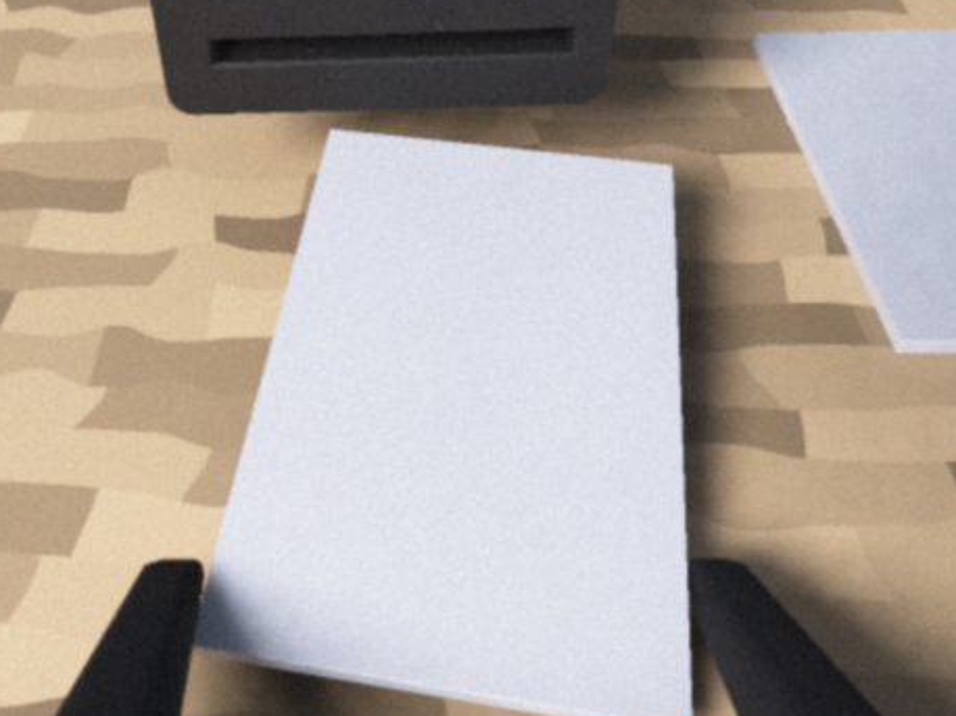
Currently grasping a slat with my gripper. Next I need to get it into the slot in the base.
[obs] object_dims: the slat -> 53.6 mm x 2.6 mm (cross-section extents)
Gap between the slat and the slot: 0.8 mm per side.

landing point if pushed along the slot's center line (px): (493, 132)
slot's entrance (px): (392, 47)
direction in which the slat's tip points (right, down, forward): [0.17, -0.75, 0.64]
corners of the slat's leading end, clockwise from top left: (330, 128), (672, 164), (668, 177), (331, 140)
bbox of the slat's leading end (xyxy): [330, 128, 672, 177]
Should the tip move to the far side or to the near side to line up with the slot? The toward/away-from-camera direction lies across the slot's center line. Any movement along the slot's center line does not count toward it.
near side
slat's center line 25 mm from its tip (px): (483, 270)
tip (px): (497, 152)
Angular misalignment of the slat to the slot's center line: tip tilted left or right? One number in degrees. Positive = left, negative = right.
-10
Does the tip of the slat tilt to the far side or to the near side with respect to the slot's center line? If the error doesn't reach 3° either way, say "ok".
near side
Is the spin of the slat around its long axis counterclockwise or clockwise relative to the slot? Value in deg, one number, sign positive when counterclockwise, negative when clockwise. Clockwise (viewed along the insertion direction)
-2
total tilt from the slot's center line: 11°
